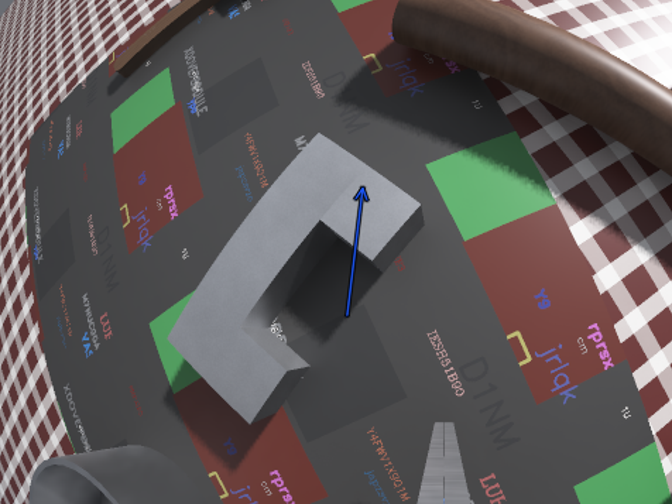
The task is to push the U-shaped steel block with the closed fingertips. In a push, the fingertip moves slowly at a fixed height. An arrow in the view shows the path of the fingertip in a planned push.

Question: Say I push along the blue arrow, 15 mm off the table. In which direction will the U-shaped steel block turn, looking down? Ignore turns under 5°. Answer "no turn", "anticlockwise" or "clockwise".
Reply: anticlockwise
